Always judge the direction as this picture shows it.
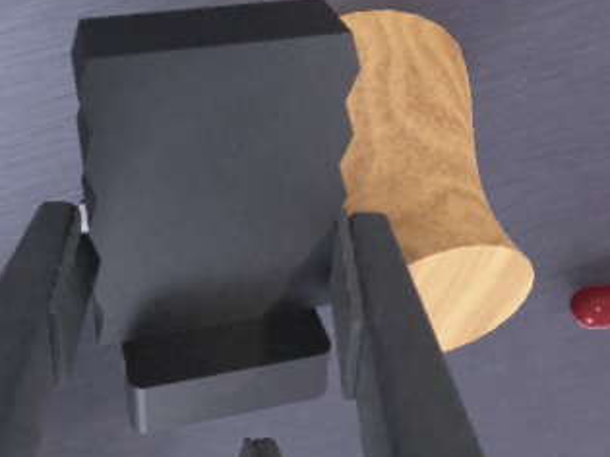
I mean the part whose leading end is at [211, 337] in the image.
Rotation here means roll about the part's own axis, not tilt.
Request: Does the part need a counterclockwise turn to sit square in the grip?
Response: No
